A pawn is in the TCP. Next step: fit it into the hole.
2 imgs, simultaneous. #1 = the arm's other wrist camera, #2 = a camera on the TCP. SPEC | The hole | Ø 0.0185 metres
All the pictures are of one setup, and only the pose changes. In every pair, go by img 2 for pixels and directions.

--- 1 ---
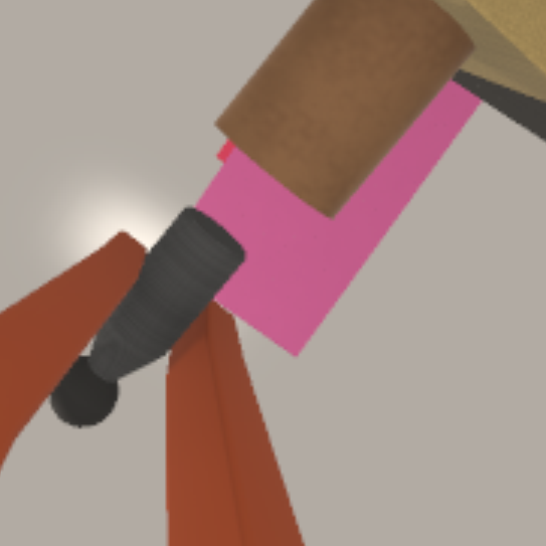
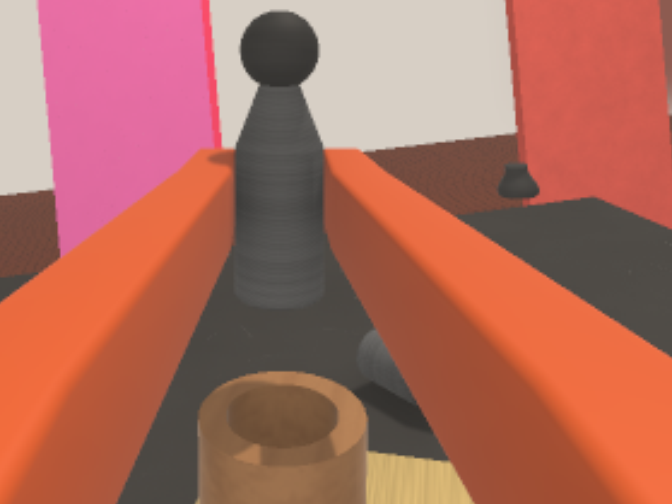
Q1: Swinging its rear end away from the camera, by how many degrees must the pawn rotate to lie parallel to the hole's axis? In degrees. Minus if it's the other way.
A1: -1
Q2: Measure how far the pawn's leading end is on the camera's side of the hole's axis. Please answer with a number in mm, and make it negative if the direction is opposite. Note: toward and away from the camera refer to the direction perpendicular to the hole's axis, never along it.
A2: -7.9
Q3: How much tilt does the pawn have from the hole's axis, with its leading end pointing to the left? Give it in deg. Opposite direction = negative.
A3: 0
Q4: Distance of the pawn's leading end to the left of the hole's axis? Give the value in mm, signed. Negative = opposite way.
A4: 0.4
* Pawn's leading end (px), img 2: [279, 294]
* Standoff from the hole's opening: 16.6 mm

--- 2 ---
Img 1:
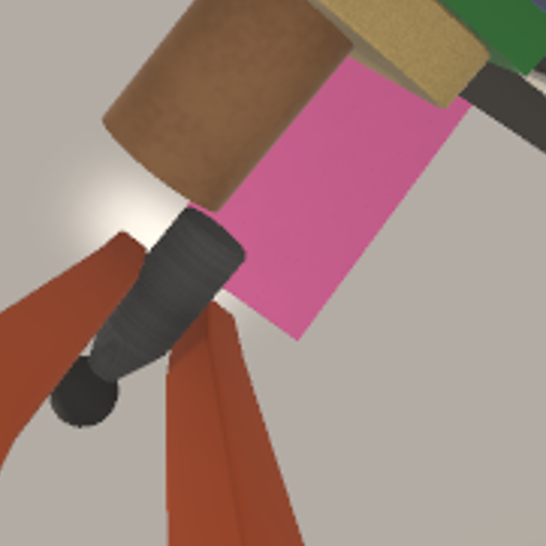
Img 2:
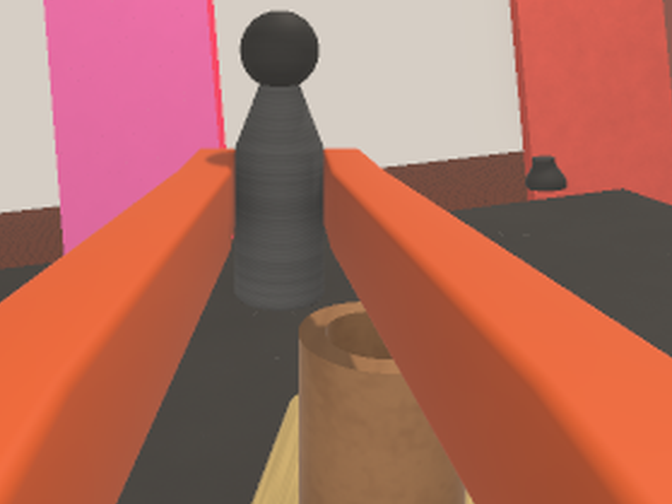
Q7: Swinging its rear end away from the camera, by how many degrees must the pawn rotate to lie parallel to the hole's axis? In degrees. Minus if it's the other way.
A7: 0
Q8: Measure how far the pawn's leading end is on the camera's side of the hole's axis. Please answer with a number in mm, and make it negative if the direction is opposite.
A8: -3.8
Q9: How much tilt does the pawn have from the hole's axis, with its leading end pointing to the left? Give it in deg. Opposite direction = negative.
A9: 0
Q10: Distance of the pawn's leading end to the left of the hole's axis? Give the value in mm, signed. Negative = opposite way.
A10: 17.2
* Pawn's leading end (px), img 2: [279, 294]
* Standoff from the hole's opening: 4.6 mm

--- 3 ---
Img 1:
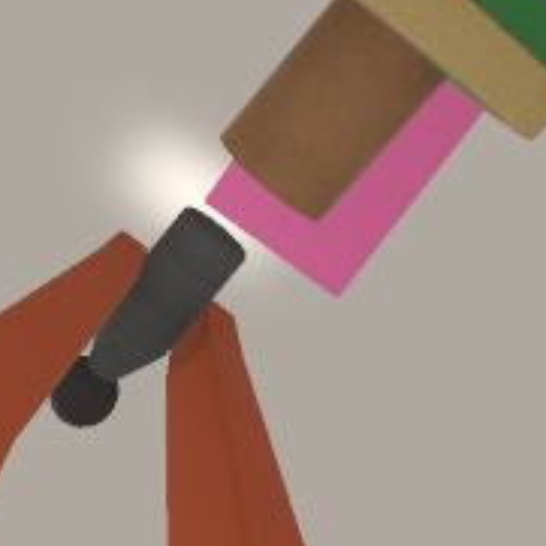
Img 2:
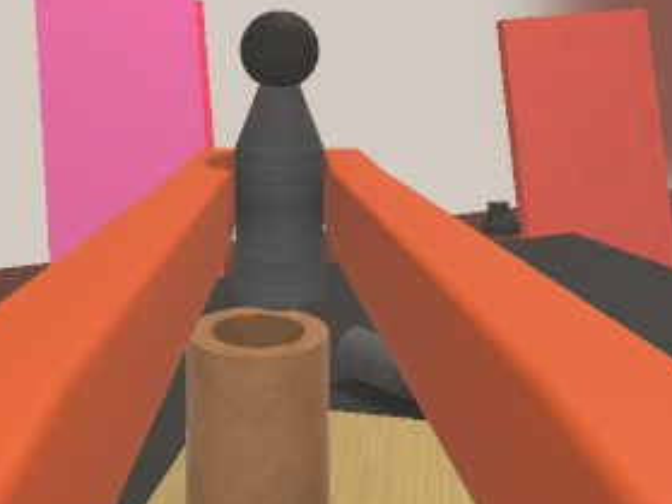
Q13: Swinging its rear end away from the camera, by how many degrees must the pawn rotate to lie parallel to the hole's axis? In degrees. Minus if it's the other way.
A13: 4
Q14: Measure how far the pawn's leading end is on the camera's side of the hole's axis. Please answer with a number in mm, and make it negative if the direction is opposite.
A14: 16.7
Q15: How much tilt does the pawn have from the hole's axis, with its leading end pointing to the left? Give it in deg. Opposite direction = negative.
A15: 0
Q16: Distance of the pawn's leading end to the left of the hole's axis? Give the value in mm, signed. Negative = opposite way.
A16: -3.9
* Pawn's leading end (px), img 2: [279, 294]
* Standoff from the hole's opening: 11.9 mm

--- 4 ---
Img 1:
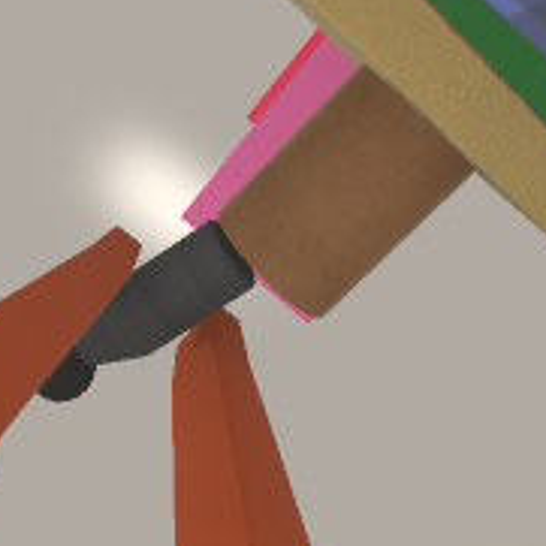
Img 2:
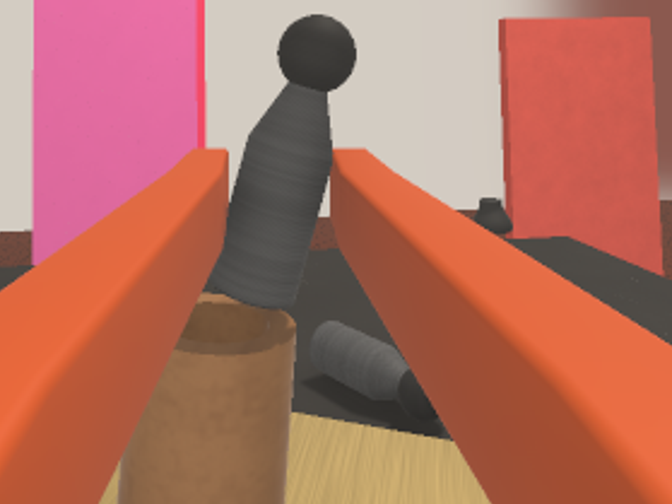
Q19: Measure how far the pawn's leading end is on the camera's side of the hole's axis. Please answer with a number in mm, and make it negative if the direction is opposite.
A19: -3.7
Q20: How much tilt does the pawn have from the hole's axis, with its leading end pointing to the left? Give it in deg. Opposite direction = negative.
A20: 12
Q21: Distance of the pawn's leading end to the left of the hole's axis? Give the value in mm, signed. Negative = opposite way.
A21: -5.8
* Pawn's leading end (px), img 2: [251, 291]
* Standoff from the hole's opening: 4.1 mm

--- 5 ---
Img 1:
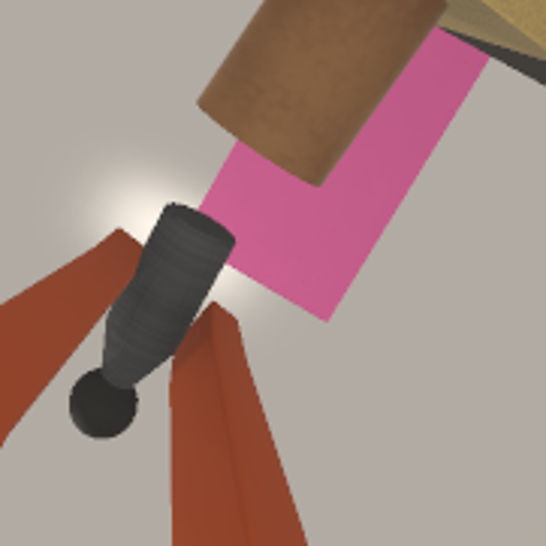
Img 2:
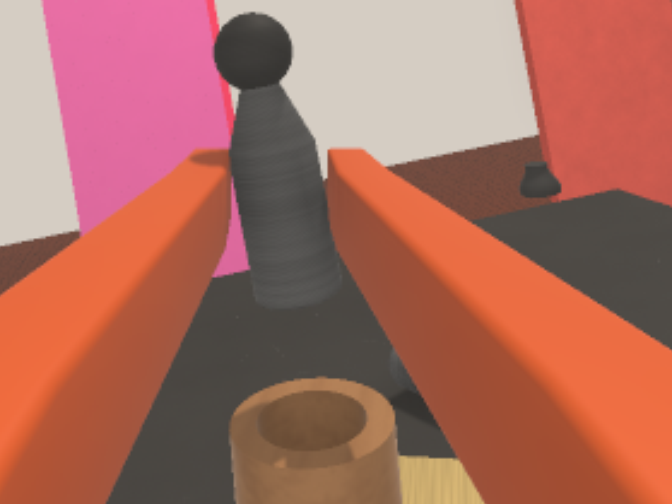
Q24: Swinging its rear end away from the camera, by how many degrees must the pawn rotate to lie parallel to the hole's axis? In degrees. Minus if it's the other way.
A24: 0
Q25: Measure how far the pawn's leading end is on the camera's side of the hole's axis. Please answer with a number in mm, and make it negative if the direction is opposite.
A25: -5.1
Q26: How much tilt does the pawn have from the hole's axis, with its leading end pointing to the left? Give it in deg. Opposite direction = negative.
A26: -6
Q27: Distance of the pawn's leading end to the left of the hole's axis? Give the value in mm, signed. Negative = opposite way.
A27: 0.2
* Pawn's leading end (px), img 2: [299, 292]
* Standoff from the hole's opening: 19.2 mm
